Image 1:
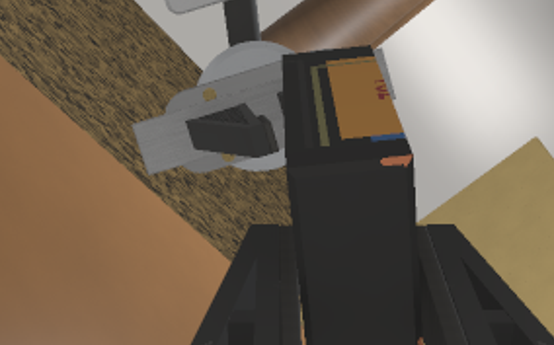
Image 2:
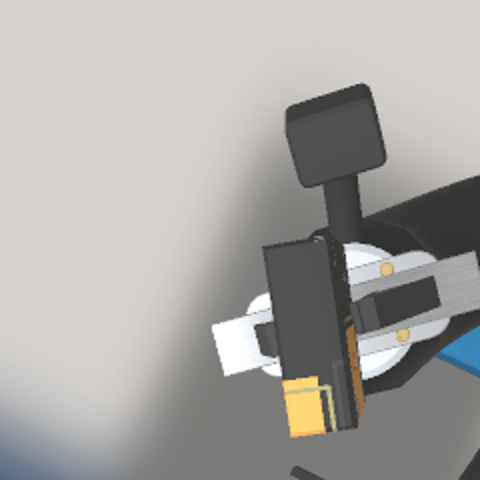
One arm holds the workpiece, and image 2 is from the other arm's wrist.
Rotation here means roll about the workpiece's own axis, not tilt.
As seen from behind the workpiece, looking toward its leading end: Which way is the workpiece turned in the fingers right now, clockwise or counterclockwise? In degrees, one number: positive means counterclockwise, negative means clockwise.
6
